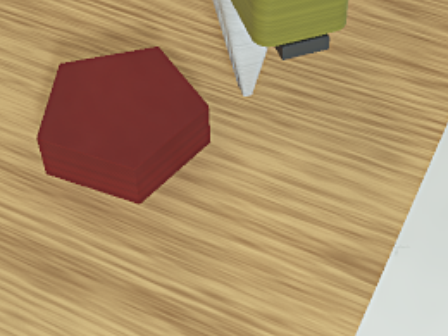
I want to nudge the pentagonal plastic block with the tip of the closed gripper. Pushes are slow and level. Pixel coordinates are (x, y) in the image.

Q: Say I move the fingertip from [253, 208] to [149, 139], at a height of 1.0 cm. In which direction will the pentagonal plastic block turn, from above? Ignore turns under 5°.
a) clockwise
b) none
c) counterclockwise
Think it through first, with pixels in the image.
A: In the image, it goes mostly left.
The center of mass is at [122, 120].
The push's line passes through the center of mass.
Pushing left, through the center of mass, slides it with almost no turn.
Answer: b
